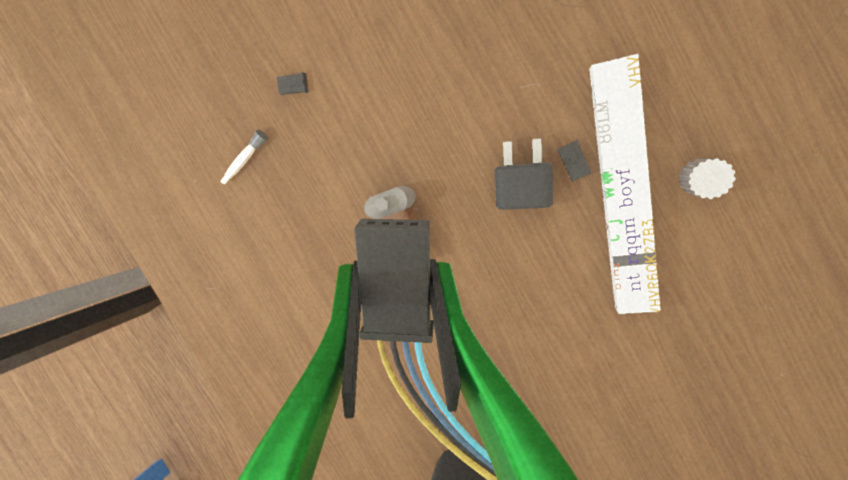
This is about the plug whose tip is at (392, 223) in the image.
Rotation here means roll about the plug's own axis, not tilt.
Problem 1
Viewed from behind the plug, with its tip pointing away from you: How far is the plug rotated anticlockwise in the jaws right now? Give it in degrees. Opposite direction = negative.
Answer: 11
